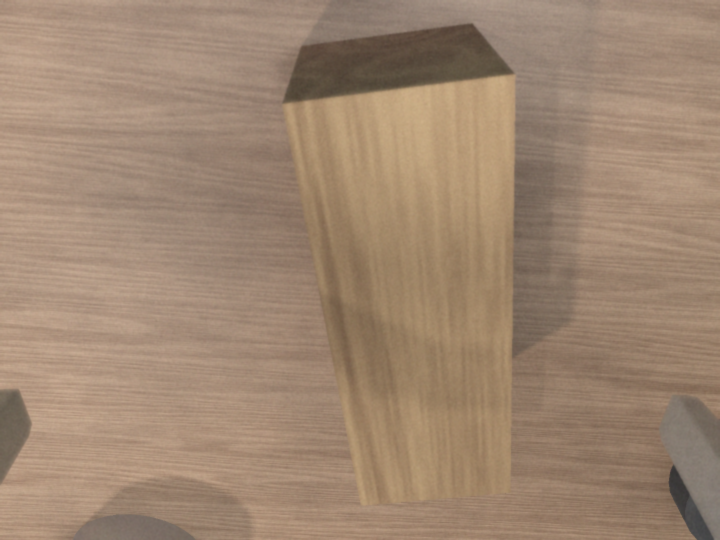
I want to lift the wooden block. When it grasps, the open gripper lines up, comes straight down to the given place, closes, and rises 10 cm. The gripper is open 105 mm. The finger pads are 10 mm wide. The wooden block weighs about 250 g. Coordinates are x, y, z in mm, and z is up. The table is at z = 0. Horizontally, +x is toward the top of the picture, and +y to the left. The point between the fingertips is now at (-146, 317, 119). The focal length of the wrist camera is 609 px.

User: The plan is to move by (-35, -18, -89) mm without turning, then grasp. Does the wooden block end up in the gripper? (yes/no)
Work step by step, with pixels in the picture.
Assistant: Open fingertips: (244, 283) and (573, 287)
Their height above the table: 30 mm
Way in: clear.
The fingers overlap it by 27 mm from their tips.
Width at the pads: 53 mm
Once gripped, the pads press on it about 10° from head-on.
Weight: about 250 g
Center of mass: (412, 283), 2 mm horizontally from the middle of where it's gripped
The pads can hold that.
Answer: yes
